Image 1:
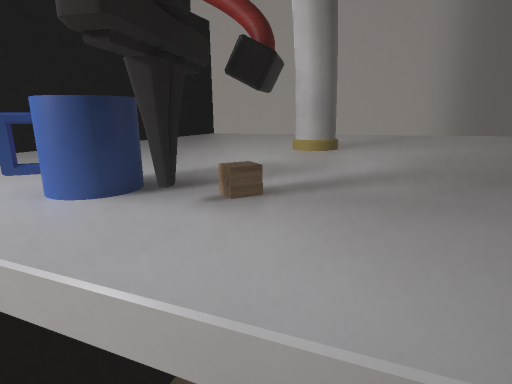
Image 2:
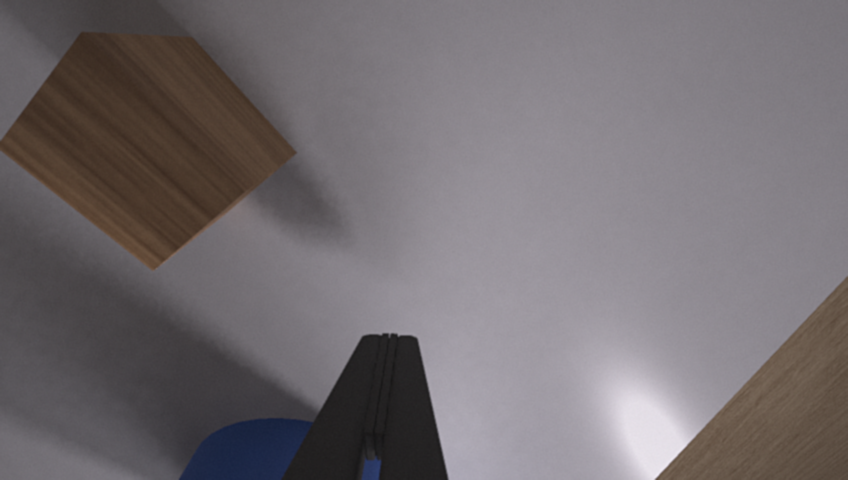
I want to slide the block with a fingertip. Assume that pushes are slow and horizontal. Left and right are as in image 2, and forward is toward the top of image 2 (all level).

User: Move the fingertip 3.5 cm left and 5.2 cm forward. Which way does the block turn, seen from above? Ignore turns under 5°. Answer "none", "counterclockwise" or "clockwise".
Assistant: counterclockwise

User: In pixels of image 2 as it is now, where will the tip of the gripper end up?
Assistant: [187, 127]
